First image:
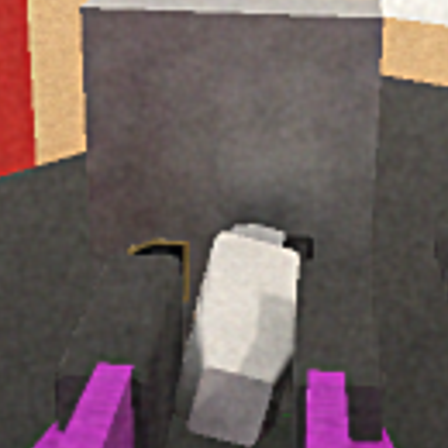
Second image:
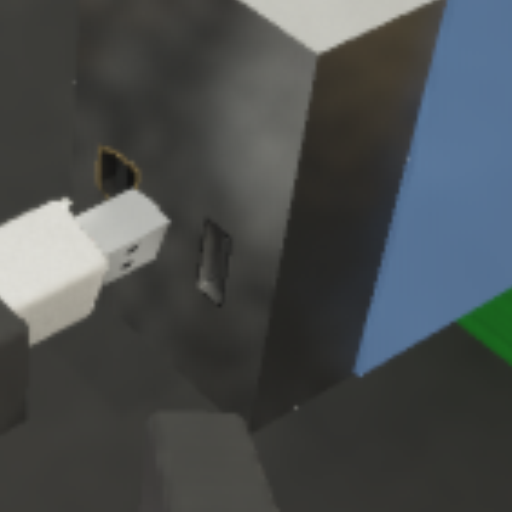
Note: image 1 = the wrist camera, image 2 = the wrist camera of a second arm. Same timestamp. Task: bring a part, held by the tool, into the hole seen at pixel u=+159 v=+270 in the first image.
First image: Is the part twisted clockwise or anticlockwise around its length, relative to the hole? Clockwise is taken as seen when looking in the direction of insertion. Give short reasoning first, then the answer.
Across its tip, its midline runs from (228,242) to (276,256)
Matched to the hole, that would run from (228,248) to (277,250)
So it's rolled about 14° clockwise
Final answer: clockwise
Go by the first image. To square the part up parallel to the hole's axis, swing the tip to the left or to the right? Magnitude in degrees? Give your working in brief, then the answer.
Tip at (252,249)
30 mm back along its center line: (239,338)
If it were straight, that would be at (237,337)
The difference has a component of 2.3 px to the right
At about 8.15 px/mm, that's 2.3 / 8.15 = 0.3 mm
Its tail end leans asin(0.3 / 30) = 1° that way, so its tip points to the left
Final answer: 1° right
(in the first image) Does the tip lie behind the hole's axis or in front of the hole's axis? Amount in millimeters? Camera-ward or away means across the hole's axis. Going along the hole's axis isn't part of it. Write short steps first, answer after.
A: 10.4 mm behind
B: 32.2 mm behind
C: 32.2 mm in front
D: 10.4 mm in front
The first image: tip at (252,249), hole at (159,270)
The second image: tip at (146,220), hole at (117,181)
Let g be the gap along the axis, d the offset away from the first image's camera, and s the offset to the right in the first image
s ≈ 12.8 mm
In the first image it looks -7.5 mm out along the axis: 0.4 g + 0.91 d - 0.08 s = -7.5
In the second image it looks -1.4 mm out along the axis: 0.86 g + 0.45 d - 0.24 s = -1.4
Solving: g = 7.4 mm, d = -10.4 mm
Final answer: D
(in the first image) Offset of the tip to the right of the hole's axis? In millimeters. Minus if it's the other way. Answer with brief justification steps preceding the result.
Tip at (252,249), hole at (159,270)
Gap along the axis ≈ 7.3 mm
Pushed straight in, it lands at (255,232)
Its miss has a component of 83.3 px to the right
Scale that way ≈ 6.53 px/mm
Offset = 83.3 / 6.53 = 12.8 mm
Final answer: 12.8
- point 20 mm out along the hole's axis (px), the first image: (139,324)
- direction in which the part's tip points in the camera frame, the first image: [0.01, -0.39, 0.92]
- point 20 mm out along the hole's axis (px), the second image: (3,235)
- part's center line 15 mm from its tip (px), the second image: (56,266)
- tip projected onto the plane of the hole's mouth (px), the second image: (188,199)
